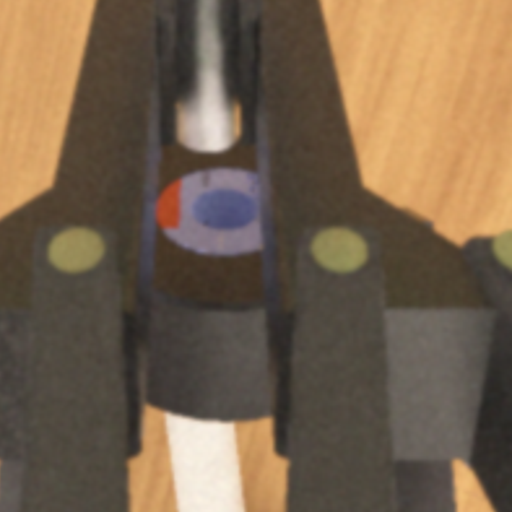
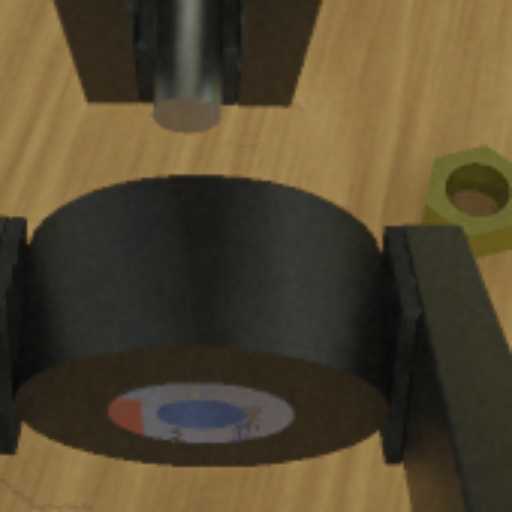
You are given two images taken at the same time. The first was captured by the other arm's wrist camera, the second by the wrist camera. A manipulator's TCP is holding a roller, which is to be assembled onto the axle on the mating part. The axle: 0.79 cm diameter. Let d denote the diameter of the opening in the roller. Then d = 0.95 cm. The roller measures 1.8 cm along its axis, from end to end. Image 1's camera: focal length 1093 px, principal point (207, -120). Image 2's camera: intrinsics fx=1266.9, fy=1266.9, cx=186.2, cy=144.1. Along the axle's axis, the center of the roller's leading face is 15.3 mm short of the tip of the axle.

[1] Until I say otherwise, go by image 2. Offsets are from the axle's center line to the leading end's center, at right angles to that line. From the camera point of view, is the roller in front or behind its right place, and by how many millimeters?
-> Behind, 4.8 mm
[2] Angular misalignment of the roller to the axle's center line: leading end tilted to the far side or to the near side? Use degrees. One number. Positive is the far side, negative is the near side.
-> 0
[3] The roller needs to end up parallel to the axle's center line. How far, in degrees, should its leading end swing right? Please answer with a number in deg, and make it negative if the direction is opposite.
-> 0
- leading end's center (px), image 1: (224, 208)
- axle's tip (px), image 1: (207, 133)
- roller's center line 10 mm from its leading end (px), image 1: (224, 267)
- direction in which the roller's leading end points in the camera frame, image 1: [0.00, -0.94, -0.34]
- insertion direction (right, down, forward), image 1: [0.00, -0.94, -0.34]
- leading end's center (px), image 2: (204, 254)
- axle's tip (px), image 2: (186, 115)
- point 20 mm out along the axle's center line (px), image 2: (181, 275)
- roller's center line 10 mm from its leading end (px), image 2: (202, 338)
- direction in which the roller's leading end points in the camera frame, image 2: [0.03, -0.86, 0.50]
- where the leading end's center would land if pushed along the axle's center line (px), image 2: (206, 137)
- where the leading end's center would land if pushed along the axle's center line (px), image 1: (225, 114)
